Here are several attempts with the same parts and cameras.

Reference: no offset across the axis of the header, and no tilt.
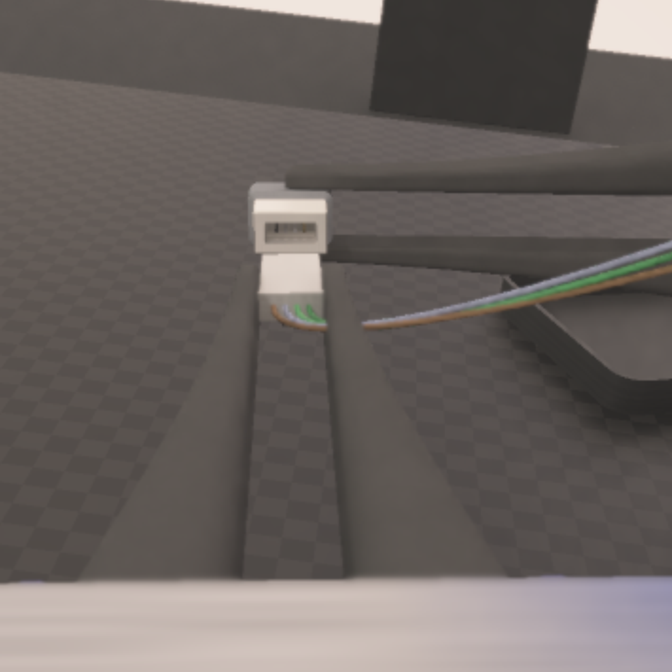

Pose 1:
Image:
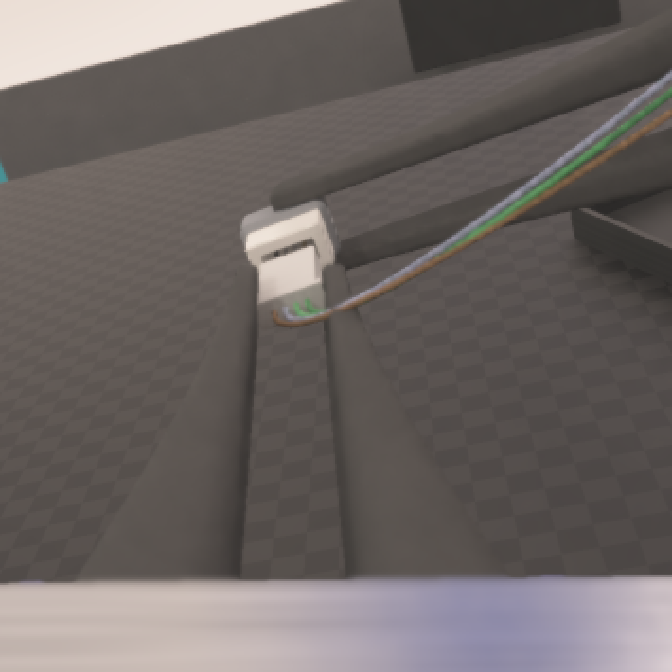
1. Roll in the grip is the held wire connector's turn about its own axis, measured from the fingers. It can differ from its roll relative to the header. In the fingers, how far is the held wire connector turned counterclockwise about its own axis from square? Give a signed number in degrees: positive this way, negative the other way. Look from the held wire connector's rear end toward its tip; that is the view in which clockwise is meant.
20

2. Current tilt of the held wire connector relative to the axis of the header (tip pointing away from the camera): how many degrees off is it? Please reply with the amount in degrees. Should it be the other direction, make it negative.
0

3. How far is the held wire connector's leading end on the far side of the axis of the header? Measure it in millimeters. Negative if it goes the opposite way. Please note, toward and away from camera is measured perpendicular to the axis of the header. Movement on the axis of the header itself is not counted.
0

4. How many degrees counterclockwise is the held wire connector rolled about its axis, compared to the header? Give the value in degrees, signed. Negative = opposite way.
0
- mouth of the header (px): [290, 257]

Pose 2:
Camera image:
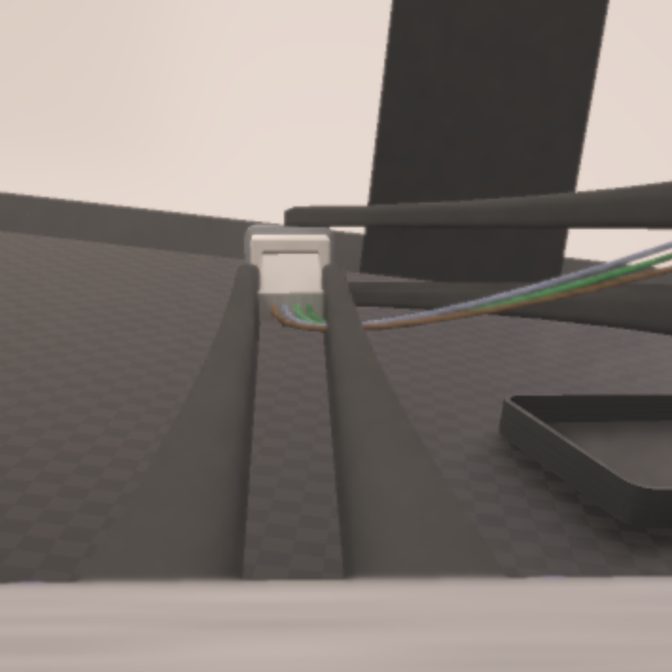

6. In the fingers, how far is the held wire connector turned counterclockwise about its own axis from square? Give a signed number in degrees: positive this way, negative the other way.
0

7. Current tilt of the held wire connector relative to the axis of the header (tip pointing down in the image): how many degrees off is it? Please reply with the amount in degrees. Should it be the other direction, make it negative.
-11

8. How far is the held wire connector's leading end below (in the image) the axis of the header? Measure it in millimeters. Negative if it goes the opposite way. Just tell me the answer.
0

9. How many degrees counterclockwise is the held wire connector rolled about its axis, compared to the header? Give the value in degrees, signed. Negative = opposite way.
1
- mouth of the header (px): [290, 262]

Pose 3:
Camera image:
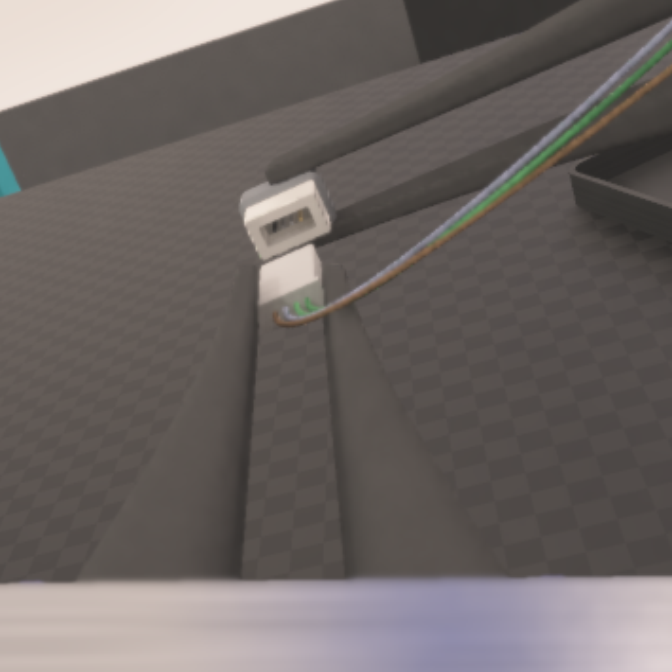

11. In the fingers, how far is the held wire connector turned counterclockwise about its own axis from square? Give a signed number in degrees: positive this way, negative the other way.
24

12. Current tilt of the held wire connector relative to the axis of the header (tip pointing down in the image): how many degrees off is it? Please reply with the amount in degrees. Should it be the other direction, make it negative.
0

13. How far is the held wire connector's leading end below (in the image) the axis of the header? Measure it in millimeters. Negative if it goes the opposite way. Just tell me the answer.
3

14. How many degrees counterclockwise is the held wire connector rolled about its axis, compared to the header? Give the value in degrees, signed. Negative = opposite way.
1
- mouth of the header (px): [287, 227]

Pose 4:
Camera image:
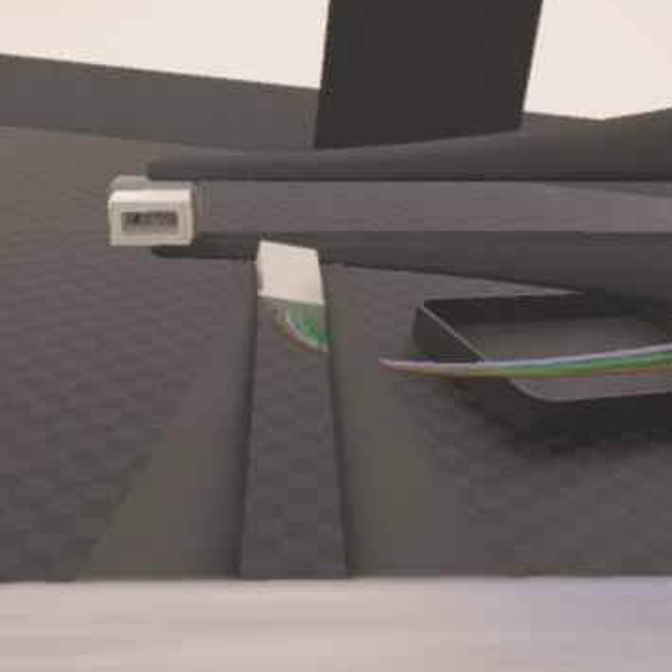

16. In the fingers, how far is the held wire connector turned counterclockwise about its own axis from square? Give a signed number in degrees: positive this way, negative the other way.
-11

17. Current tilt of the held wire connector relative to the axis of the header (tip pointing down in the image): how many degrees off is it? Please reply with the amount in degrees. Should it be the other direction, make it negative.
-10

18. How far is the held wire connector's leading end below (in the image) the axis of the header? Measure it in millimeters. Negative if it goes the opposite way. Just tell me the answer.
5

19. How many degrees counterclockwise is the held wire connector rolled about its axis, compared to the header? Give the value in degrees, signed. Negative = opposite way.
-11
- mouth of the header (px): [149, 223]

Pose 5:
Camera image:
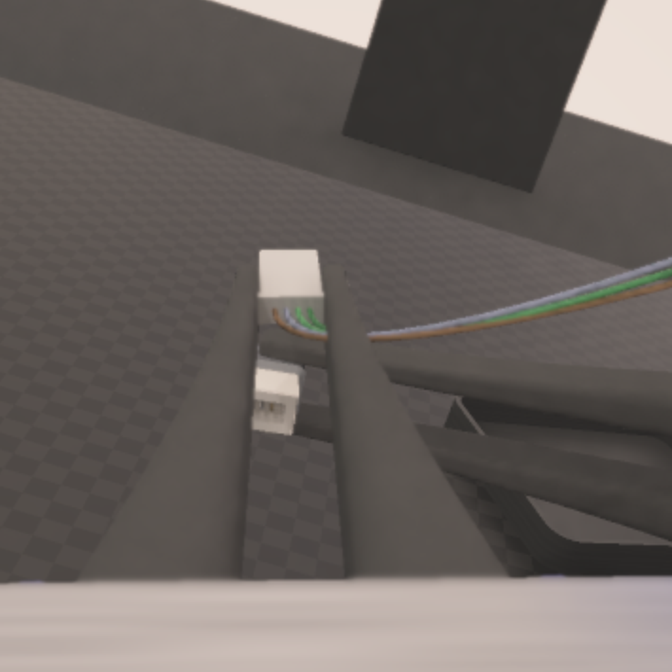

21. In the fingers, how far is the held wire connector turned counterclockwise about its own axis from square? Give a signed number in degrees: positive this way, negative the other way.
0

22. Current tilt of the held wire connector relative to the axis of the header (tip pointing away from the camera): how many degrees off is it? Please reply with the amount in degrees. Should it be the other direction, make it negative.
-3

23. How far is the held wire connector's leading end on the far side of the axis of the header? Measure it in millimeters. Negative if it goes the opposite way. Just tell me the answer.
-32

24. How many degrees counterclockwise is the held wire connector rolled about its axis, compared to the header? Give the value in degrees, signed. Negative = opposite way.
10
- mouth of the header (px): [257, 410]

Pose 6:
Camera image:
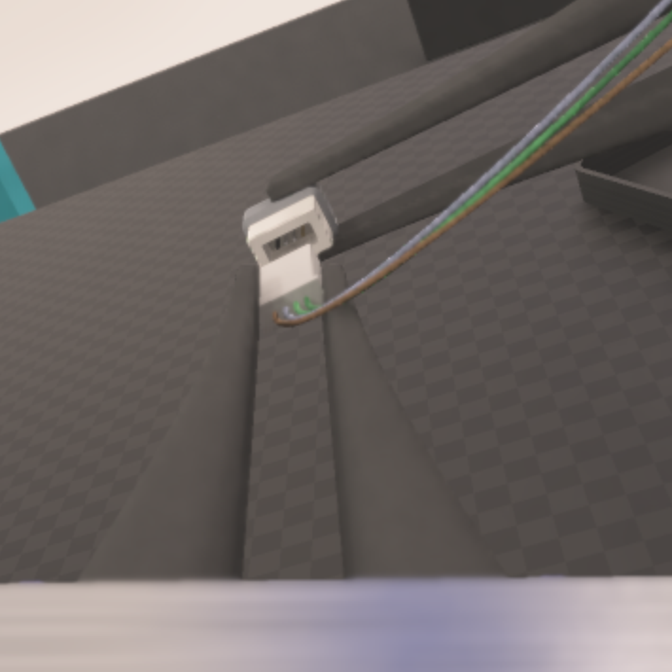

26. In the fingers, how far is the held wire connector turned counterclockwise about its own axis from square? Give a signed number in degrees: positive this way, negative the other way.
27

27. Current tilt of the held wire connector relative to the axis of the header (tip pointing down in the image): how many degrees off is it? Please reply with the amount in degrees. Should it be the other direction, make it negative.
0

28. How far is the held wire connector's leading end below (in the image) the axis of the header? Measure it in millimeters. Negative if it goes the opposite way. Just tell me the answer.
0

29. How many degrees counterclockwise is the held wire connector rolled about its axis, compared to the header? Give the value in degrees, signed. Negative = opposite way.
0
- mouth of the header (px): [290, 243]

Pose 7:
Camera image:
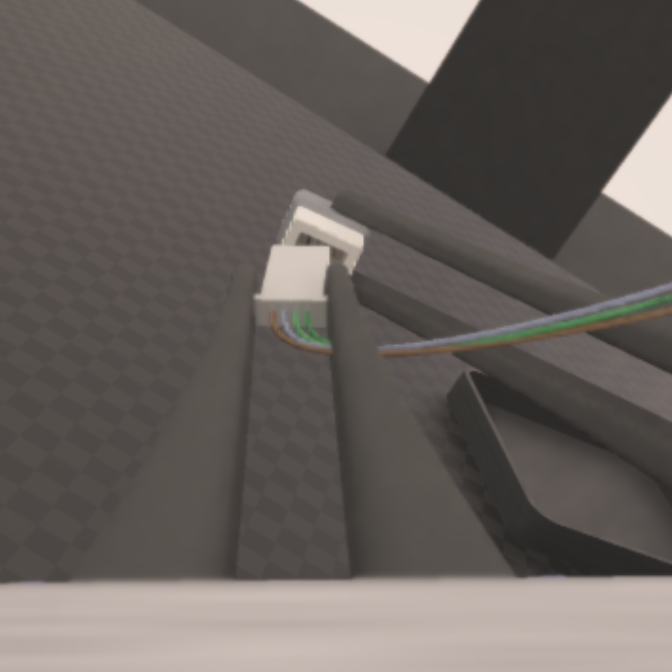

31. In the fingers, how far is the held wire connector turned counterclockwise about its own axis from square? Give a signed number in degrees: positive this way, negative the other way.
1

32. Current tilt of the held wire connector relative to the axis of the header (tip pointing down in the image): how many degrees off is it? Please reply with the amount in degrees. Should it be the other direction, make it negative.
-8

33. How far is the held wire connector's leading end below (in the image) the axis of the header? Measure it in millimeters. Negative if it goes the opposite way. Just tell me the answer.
-4

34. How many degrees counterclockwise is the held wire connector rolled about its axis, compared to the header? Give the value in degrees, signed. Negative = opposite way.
24
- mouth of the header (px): [320, 252]
